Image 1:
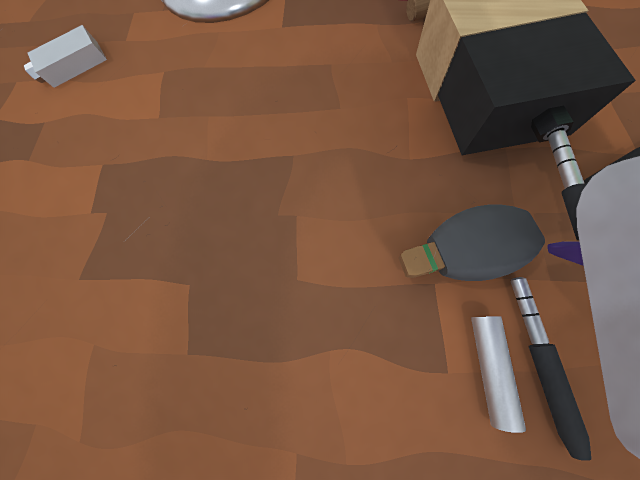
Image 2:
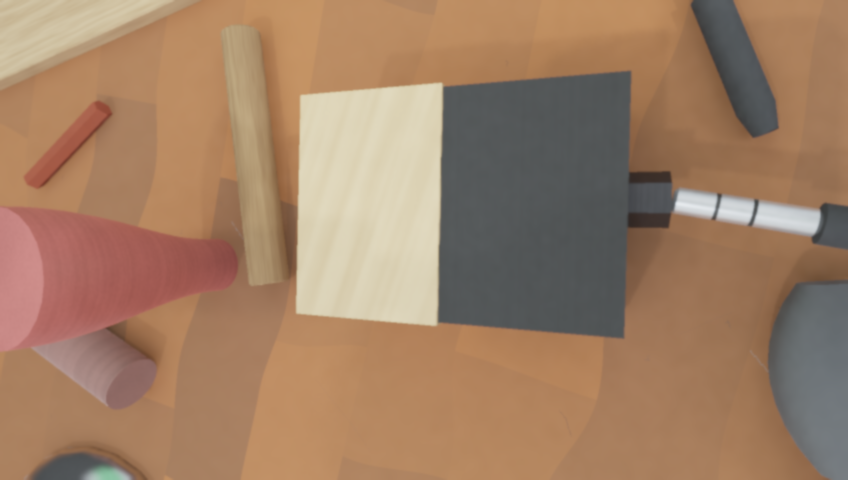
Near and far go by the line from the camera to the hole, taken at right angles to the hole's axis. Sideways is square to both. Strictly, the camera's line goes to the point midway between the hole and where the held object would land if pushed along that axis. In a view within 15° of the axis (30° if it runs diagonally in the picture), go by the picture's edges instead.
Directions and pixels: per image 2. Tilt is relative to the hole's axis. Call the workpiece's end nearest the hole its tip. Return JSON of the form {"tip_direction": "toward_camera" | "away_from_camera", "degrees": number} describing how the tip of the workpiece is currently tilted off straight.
{"tip_direction": "away_from_camera", "degrees": 2.7}

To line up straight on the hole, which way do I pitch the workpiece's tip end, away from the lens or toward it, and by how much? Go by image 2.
Toward the lens, 2.7°

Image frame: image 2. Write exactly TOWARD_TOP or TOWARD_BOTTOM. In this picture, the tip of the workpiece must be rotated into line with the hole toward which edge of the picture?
TOWARD_BOTTOM
